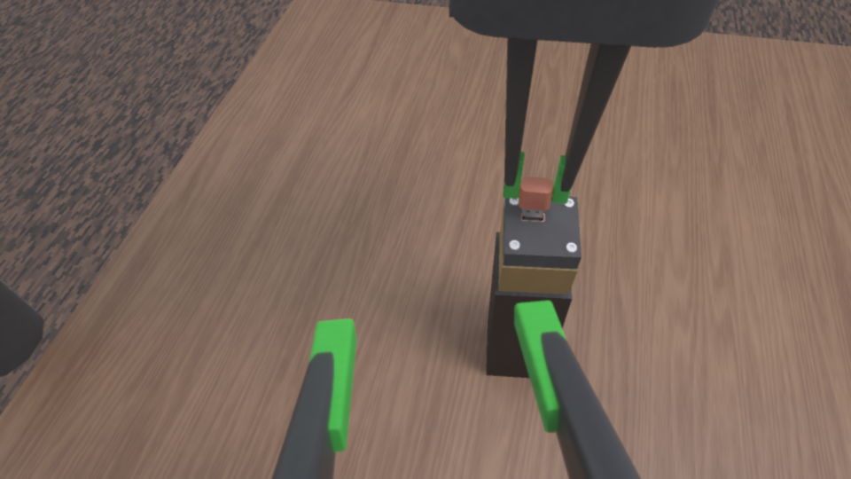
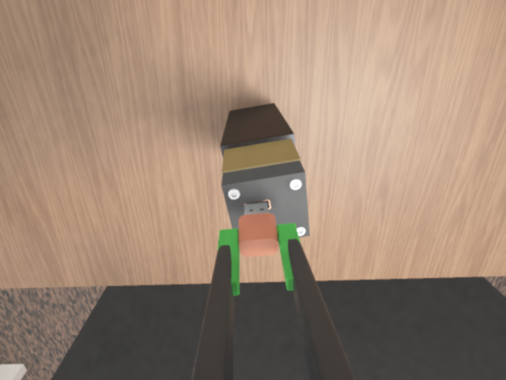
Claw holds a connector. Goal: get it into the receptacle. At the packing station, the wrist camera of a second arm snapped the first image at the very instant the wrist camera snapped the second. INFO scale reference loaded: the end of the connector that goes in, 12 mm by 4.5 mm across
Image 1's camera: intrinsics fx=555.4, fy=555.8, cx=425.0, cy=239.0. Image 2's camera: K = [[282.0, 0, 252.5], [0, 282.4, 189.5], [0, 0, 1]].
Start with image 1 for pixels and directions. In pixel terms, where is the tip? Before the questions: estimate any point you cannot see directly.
(532, 213)
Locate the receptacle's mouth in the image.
(532, 216)
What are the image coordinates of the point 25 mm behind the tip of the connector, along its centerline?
(536, 189)
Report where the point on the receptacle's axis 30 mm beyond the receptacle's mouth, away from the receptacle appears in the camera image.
(539, 185)
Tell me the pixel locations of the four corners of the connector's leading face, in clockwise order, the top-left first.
(522, 209), (542, 211), (542, 217), (521, 215)
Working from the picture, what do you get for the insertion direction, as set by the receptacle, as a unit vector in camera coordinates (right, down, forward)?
[0.05, 0.52, 0.85]
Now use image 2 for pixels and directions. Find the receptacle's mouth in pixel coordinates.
(257, 206)
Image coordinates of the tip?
(256, 206)
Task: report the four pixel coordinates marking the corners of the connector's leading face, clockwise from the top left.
(244, 204), (267, 202), (267, 209), (245, 211)
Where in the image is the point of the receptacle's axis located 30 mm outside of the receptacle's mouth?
(261, 244)
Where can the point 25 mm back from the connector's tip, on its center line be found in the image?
(258, 240)
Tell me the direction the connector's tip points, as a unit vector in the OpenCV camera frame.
[-0.03, -0.55, 0.83]
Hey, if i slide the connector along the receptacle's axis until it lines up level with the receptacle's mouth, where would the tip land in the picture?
(256, 204)
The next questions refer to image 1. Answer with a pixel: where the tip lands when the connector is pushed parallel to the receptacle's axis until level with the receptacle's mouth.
(531, 215)
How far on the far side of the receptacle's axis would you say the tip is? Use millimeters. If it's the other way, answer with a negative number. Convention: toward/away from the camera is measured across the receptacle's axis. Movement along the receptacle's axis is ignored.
0.9
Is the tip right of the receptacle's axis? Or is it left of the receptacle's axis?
Left
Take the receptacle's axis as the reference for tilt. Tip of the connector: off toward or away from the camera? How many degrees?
Away, 3°
